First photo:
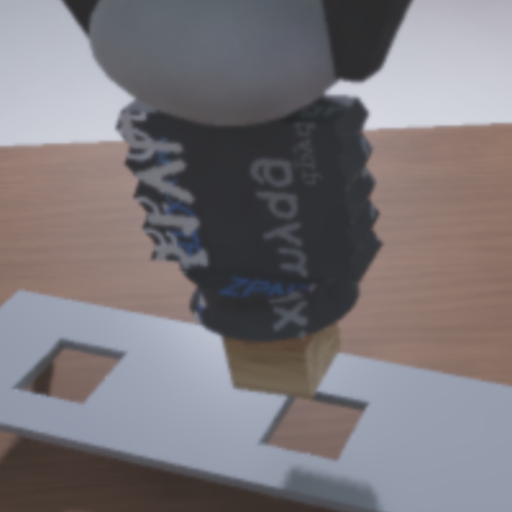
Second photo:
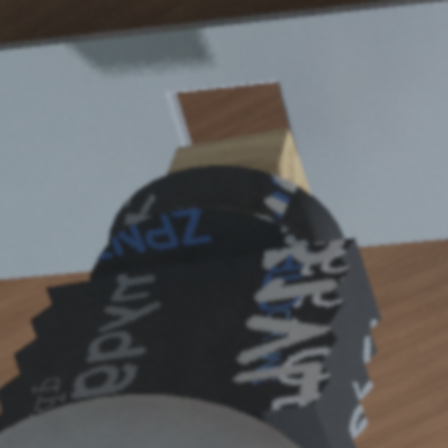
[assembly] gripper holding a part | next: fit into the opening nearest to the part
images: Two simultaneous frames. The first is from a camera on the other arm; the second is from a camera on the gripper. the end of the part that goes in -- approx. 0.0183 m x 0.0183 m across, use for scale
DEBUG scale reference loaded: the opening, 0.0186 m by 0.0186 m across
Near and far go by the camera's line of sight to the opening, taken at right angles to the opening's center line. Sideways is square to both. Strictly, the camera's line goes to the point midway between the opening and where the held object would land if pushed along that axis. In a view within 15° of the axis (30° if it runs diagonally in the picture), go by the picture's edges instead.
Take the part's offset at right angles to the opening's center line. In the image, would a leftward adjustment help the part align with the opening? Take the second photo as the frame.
Yes
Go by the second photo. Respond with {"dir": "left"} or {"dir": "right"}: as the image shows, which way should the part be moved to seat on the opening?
{"dir": "left"}
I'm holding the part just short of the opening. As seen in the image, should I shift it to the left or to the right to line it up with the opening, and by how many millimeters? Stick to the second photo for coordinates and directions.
To the left, 5.2 mm
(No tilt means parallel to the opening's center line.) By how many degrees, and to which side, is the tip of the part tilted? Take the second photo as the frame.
4° to the left
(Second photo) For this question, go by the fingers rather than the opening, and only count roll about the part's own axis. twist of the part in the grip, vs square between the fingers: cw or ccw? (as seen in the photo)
ccw
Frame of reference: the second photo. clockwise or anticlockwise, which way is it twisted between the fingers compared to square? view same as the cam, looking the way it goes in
anticlockwise
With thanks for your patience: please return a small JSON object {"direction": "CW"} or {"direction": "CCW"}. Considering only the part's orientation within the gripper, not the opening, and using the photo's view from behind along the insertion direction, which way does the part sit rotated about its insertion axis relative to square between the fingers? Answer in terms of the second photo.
{"direction": "CCW"}
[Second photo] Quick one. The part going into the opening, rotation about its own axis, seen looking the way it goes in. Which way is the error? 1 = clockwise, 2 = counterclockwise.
2
